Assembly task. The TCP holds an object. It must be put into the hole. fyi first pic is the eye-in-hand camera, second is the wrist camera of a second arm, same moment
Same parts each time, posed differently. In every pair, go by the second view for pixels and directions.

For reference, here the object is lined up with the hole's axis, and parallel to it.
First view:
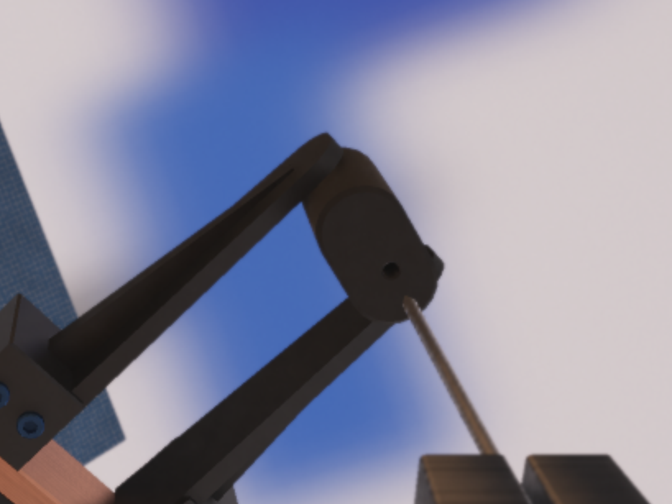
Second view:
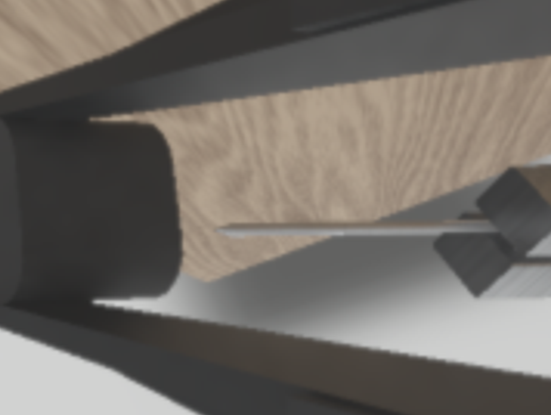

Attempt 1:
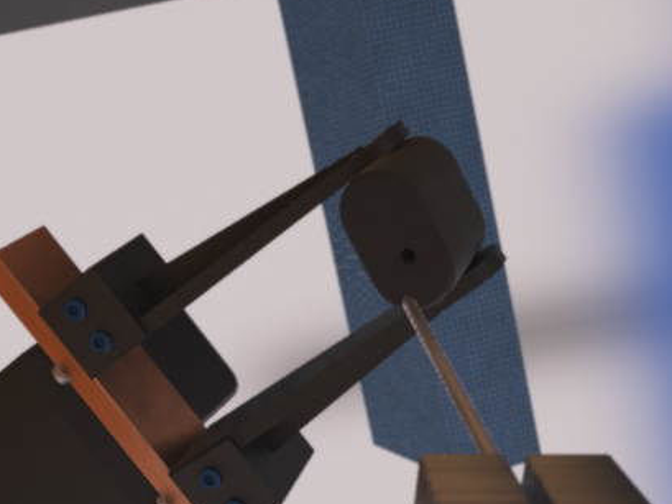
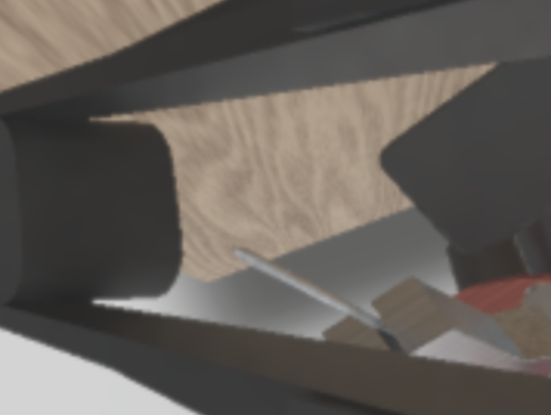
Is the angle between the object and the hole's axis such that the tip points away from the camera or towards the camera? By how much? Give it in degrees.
22° towards
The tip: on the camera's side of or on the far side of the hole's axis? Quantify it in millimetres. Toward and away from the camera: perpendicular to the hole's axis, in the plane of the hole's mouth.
3.3 mm to the far side
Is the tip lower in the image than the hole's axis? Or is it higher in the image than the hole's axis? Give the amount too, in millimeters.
2.7 mm lower
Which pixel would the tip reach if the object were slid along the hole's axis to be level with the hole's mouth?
(138, 249)
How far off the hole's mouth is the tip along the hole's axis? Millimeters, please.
16.3 mm

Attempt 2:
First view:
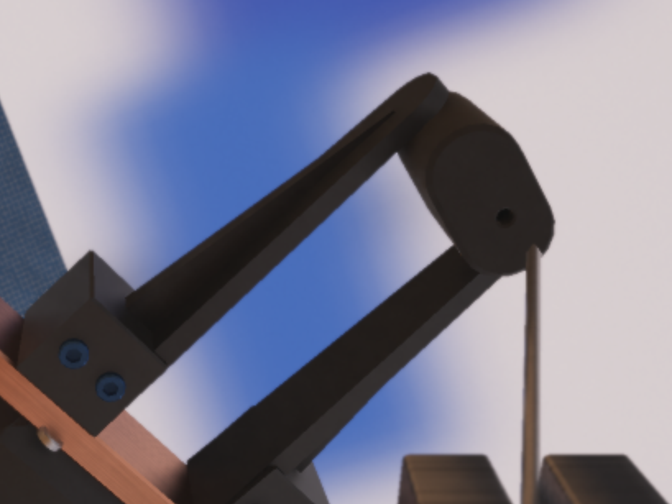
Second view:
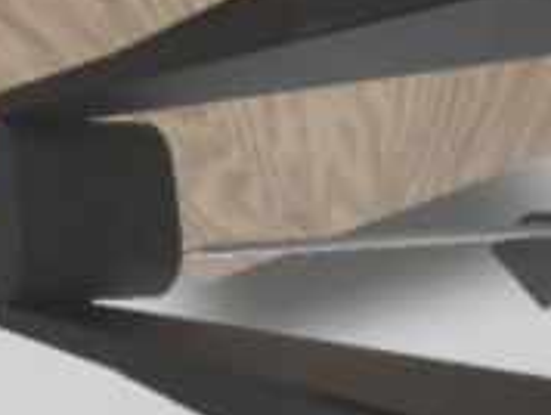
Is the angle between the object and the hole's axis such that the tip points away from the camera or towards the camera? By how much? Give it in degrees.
19° away
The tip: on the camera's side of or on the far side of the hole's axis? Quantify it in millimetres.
0.6 mm to the far side
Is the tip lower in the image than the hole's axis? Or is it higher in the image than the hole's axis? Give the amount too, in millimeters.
3.2 mm lower
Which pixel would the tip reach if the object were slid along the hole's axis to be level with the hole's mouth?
(148, 253)
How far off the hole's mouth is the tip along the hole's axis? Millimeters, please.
5.9 mm

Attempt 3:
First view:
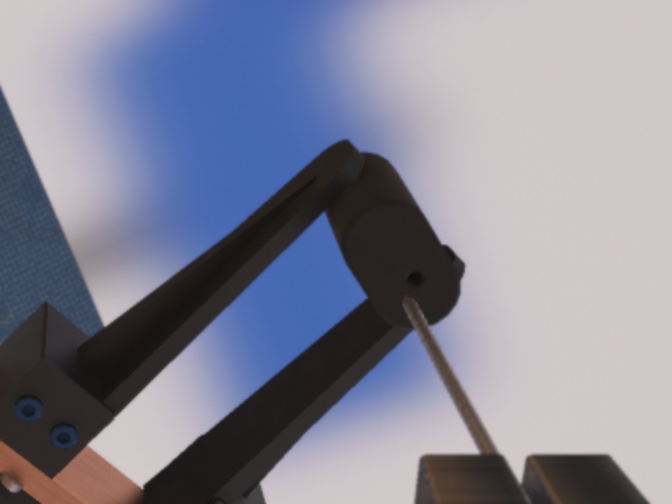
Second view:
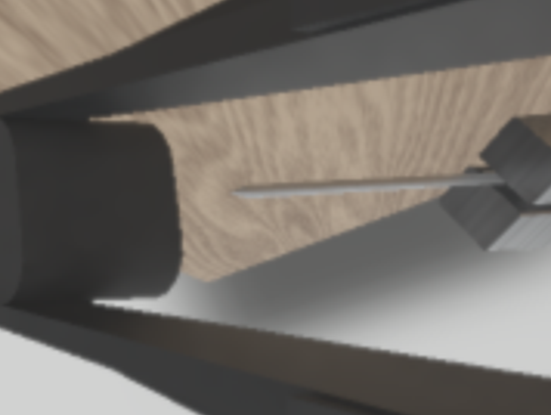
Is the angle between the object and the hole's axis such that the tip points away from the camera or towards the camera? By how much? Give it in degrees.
2° towards
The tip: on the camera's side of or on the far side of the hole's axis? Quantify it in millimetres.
1.2 mm to the camera's side
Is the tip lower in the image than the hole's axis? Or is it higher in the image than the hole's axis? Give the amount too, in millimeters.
5.4 mm higher
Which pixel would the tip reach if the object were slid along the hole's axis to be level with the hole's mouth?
(155, 192)
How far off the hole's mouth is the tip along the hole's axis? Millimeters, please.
12.5 mm

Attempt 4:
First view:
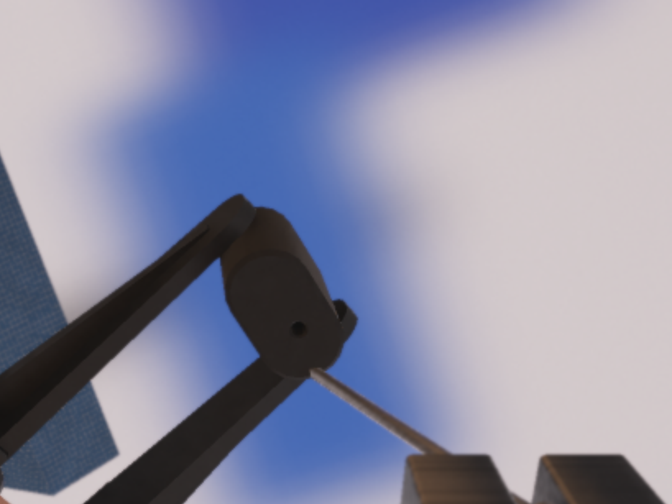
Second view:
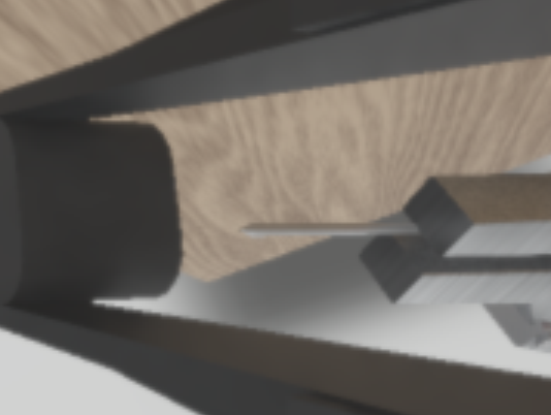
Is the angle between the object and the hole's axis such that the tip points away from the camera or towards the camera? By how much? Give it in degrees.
17° towards
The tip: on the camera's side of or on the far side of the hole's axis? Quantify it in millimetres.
0.0 mm
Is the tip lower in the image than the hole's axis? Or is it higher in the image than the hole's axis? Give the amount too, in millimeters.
0.0 mm
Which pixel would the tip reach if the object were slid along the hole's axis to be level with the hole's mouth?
(150, 230)
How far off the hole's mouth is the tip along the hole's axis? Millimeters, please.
15.0 mm
